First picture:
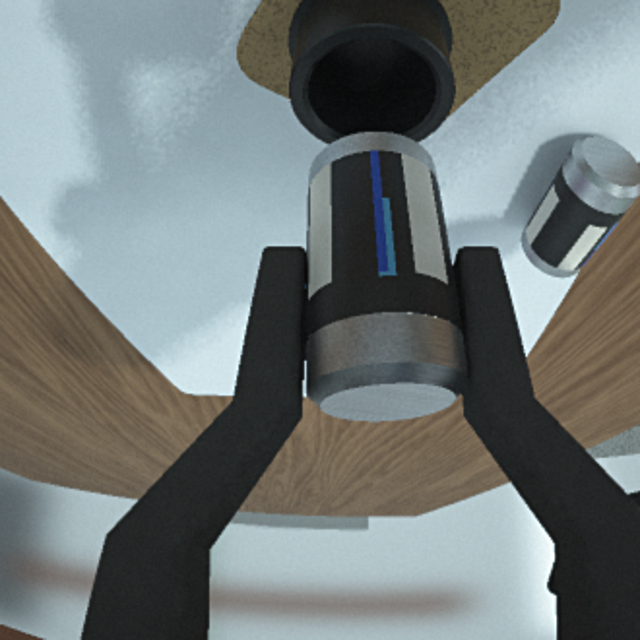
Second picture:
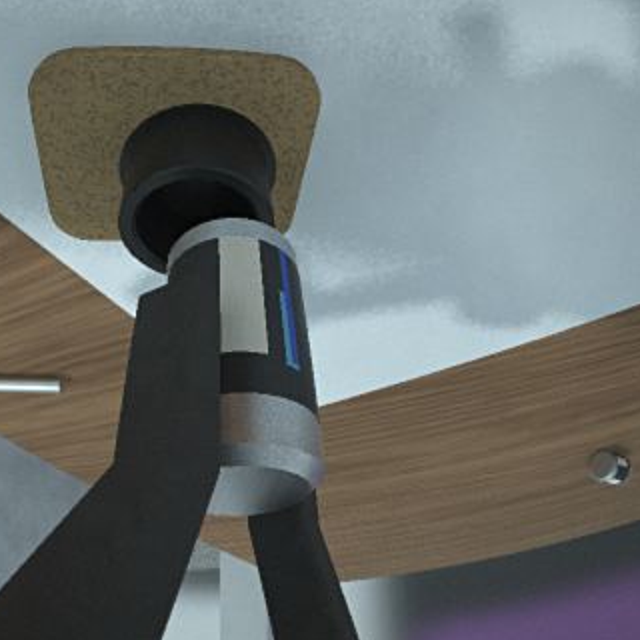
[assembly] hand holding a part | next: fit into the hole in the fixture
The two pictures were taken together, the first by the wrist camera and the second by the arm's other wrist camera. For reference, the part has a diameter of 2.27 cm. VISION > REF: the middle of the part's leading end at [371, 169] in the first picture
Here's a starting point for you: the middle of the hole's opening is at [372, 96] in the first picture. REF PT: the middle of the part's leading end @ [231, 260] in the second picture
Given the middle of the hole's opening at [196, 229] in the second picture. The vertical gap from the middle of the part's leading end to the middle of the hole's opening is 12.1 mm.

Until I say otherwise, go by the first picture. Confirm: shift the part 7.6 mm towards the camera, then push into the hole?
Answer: No. Tilt the part's tail end 2° left, pivoting on its leading end. Then make that move, and guide it straight in.
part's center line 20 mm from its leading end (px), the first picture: [378, 263]
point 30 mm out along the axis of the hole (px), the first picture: [376, 221]
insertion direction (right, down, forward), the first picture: [0.00, -0.85, 0.52]
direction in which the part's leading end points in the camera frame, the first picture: [-0.04, -0.86, 0.50]
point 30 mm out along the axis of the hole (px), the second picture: [193, 356]
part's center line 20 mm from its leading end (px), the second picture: [235, 351]
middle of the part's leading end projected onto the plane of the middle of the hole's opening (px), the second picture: [230, 215]
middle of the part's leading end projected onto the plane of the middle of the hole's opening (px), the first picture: [370, 126]
